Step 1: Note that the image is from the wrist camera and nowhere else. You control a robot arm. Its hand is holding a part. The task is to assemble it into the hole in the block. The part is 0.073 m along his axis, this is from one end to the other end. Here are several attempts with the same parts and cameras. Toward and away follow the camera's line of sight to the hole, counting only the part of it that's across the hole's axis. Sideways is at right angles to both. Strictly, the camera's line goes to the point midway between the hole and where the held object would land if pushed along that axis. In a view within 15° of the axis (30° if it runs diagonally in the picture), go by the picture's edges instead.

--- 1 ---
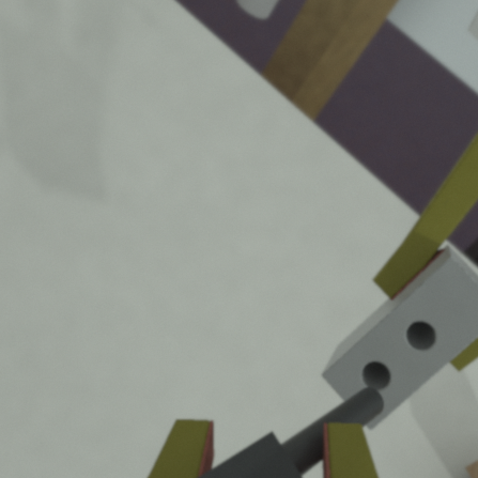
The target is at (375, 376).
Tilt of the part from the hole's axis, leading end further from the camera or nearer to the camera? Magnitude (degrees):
6° nearer
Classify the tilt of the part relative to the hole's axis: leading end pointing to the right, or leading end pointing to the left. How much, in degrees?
19° right
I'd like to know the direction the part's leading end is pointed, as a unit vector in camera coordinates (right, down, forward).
[0.54, 0.00, 0.84]
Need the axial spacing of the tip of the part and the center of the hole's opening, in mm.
9.9

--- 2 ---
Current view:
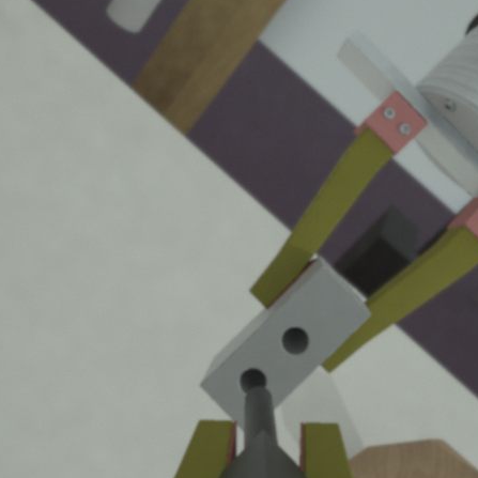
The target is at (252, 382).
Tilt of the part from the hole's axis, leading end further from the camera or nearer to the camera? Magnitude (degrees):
2° further
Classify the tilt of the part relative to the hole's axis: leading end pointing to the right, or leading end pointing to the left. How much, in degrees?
4° left
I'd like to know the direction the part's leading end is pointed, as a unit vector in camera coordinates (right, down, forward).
[-0.09, 0.06, 0.99]
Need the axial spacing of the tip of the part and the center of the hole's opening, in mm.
11.9

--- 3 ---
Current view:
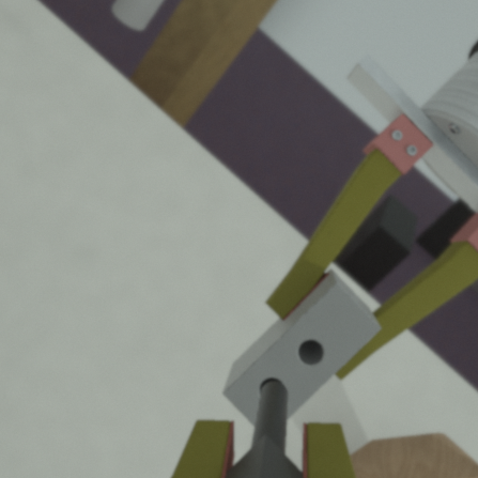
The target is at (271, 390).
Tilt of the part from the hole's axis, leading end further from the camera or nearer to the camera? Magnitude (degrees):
0°
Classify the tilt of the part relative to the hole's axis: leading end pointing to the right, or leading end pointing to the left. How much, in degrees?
0°
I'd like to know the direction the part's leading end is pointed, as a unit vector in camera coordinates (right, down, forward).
[0.00, 0.01, 1.00]
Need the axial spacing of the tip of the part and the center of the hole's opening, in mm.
26.3

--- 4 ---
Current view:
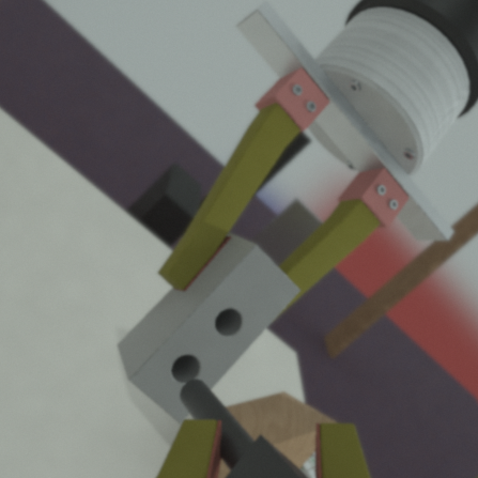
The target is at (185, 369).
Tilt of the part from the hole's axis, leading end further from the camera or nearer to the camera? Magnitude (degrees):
2° nearer
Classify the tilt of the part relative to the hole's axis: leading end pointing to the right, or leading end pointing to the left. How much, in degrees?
4° left
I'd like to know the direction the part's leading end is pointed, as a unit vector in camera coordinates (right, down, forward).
[-0.45, -0.04, 0.89]
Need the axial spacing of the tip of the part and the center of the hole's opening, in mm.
9.2

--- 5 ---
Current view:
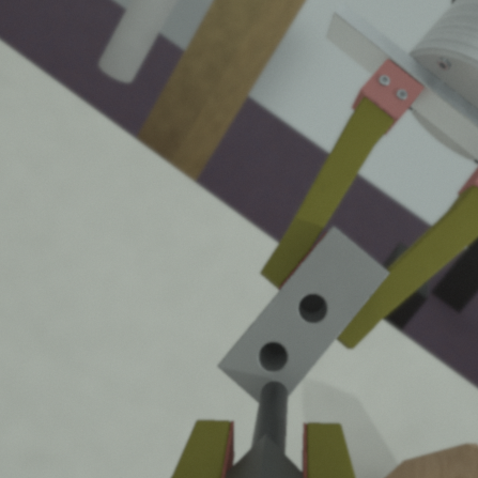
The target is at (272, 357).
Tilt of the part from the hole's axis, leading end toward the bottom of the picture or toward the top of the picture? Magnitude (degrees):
7° up
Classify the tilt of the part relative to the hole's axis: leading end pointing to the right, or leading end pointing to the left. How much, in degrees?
1° left
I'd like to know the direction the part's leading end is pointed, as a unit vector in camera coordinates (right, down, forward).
[0.00, 0.01, 1.00]
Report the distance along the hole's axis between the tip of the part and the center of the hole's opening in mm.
Unclear when looking along the axis: about 0 to 12 mm. A side view would help.

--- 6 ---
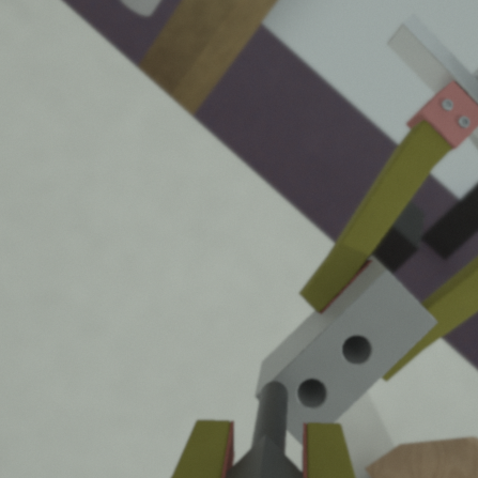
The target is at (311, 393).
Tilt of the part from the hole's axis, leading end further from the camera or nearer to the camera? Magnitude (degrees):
0°
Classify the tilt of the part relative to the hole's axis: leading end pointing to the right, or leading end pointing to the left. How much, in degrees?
0°
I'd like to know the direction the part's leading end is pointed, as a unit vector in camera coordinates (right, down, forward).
[0.00, 0.01, 1.00]
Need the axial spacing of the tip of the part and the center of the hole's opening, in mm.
1.0

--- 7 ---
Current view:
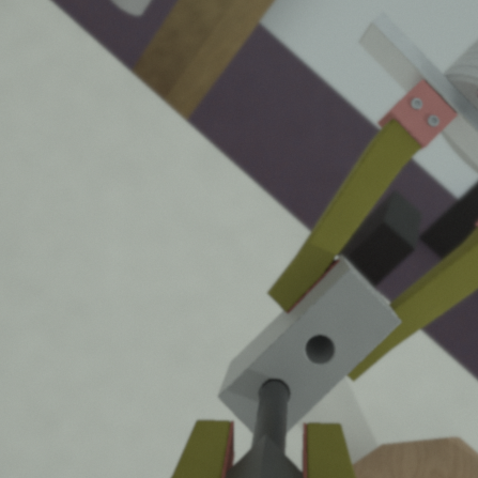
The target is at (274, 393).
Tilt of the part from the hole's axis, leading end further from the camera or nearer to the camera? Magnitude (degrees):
0°
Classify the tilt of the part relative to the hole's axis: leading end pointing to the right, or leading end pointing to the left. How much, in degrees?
0°
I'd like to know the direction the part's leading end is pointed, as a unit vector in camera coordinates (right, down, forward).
[0.00, 0.01, 1.00]
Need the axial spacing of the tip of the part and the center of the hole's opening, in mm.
0.2
